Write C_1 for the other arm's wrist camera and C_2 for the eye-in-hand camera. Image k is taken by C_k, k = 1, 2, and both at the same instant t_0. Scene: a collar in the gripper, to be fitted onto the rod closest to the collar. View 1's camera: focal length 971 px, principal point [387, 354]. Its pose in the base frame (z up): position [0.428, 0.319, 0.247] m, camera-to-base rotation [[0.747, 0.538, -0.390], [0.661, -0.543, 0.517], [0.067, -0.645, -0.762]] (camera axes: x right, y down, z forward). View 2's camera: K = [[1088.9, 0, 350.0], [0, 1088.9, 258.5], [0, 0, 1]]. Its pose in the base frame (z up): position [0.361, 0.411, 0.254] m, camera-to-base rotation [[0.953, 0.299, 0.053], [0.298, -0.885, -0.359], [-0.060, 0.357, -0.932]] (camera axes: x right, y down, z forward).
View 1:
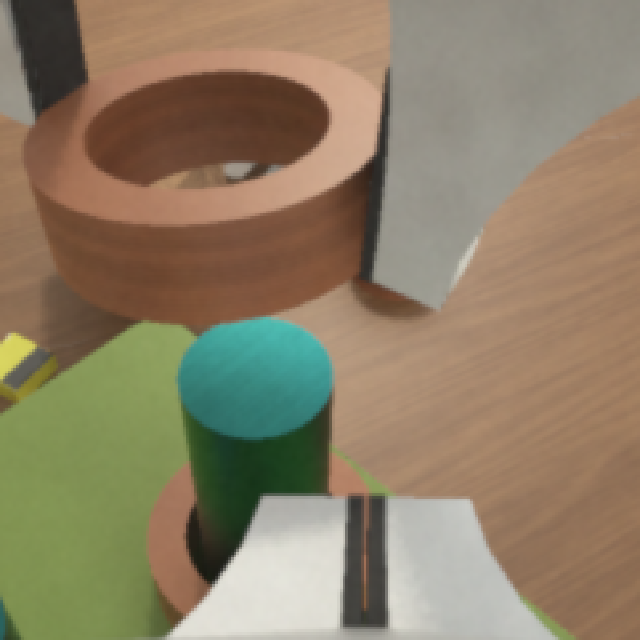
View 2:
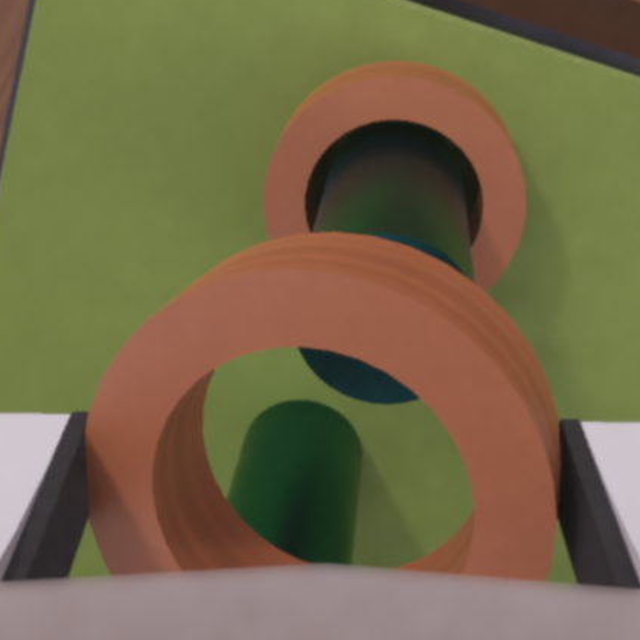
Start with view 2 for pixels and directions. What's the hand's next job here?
Tilt the collar's rear end 9 deg right and 5 deg farther from the camera, pivoting on its leading end. Shift the collar 3 mm right. Then guide it straight on.
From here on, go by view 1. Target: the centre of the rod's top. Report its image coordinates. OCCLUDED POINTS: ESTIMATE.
[256, 374]
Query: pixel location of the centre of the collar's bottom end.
[224, 220]
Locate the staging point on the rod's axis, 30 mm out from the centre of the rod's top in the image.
[244, 177]
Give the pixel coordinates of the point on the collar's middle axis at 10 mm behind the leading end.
[209, 131]
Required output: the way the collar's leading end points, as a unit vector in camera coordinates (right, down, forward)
[0.03, 0.75, 0.66]
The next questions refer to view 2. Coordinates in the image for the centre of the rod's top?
[385, 321]
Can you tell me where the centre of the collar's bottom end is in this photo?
[342, 440]
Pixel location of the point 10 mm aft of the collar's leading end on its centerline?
[311, 499]
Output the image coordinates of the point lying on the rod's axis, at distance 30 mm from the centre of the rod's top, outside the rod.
[372, 489]
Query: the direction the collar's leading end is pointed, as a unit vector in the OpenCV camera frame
[0.21, -0.26, 0.94]
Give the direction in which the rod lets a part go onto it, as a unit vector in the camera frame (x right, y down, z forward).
[0.06, -0.36, 0.93]
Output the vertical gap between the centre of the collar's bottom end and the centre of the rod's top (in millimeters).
23 mm
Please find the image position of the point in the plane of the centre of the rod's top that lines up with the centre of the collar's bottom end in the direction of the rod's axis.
[357, 320]
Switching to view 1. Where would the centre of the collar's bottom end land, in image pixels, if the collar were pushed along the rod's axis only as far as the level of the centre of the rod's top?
[236, 366]
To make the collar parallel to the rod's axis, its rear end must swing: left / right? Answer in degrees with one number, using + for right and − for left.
4
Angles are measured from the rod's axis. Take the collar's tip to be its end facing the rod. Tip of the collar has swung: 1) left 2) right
2
